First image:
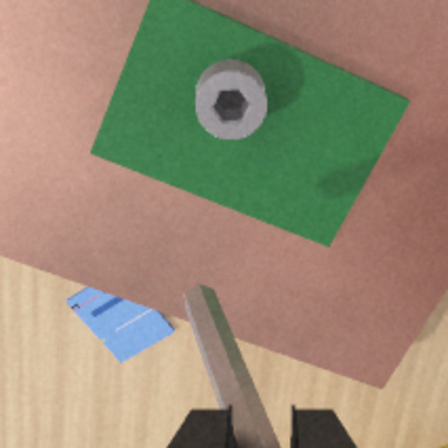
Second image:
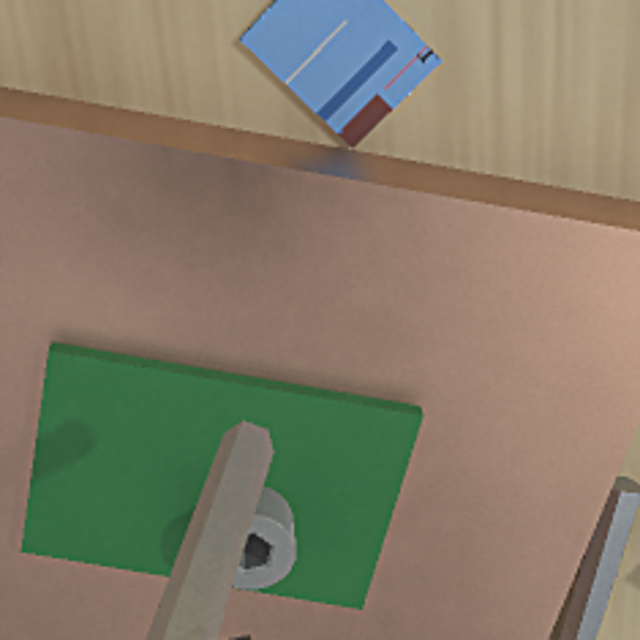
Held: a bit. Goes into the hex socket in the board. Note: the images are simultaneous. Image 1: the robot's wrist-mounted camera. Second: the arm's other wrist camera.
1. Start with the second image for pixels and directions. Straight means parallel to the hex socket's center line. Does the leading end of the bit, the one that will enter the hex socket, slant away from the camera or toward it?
toward

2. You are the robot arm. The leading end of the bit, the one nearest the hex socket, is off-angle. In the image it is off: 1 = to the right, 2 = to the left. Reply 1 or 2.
1

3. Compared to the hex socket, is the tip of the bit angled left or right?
Right.

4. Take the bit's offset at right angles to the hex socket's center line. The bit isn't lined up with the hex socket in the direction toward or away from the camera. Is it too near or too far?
Too near

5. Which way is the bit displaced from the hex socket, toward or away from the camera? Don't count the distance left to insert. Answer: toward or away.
toward
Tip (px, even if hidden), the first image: x=199, y=297
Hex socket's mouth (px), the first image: x=231, y=106
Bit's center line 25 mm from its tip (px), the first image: x=220, y=353
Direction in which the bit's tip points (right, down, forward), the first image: [-0.27, -0.41, 0.87]
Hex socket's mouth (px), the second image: x=249, y=553
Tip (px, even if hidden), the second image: x=249, y=440
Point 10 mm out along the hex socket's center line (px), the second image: x=250, y=584
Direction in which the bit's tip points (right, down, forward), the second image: [0.26, -0.50, 0.83]
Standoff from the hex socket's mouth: 27 mm
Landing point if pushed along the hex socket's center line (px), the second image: x=247, y=368
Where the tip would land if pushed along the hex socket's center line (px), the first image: x=200, y=247
